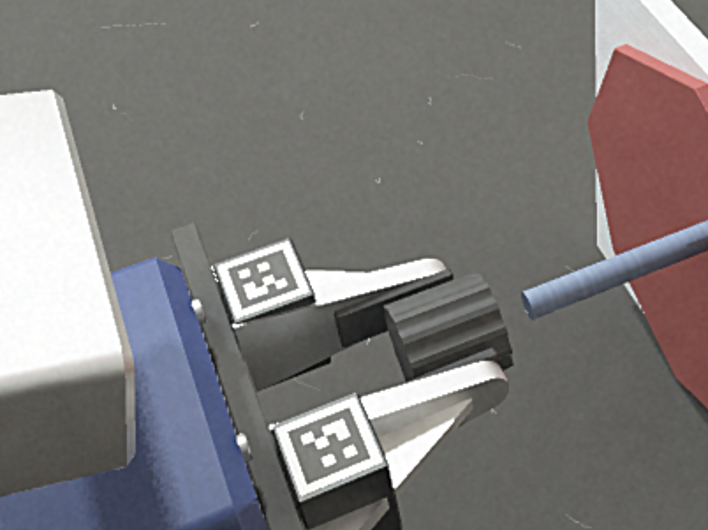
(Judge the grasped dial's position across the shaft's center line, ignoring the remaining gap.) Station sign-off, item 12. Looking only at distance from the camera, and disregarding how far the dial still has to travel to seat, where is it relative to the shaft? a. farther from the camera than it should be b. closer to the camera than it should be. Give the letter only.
a

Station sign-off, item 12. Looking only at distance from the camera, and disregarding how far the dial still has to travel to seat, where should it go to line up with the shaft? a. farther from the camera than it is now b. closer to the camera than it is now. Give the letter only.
b

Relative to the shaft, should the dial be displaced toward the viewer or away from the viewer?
Toward the viewer
